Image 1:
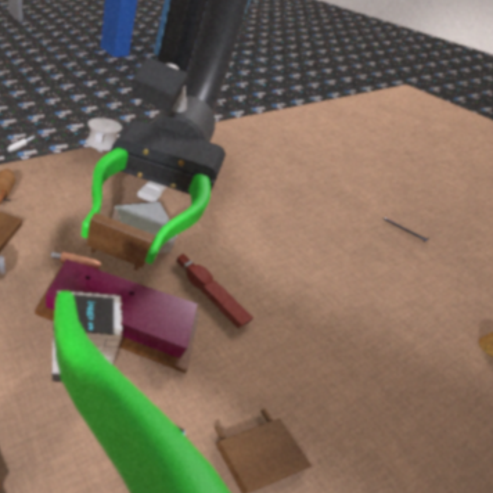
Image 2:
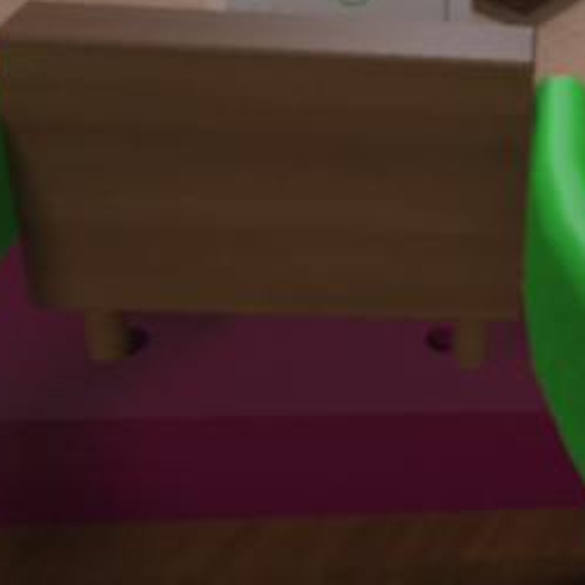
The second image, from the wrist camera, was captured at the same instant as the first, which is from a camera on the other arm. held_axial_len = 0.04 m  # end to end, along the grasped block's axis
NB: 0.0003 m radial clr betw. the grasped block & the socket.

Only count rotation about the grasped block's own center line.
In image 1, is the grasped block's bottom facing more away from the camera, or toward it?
Away
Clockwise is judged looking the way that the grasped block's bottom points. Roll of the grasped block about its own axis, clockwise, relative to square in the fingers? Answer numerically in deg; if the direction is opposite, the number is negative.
0
